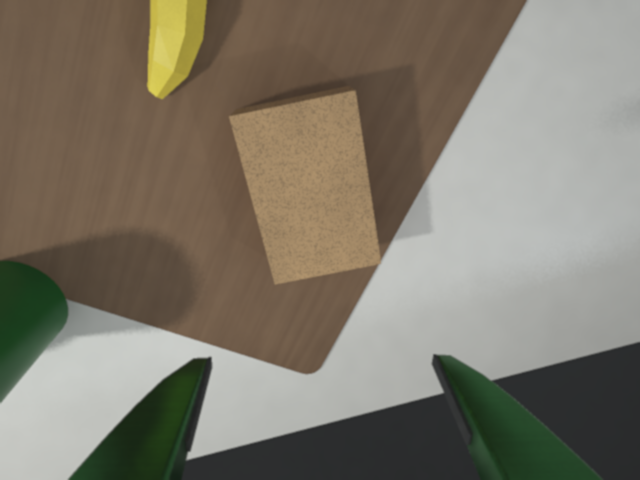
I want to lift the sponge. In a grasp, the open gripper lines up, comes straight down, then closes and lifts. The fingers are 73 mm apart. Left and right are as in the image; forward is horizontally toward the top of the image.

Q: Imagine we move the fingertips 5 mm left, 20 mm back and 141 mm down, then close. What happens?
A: A finger hits the sponge on the way in.
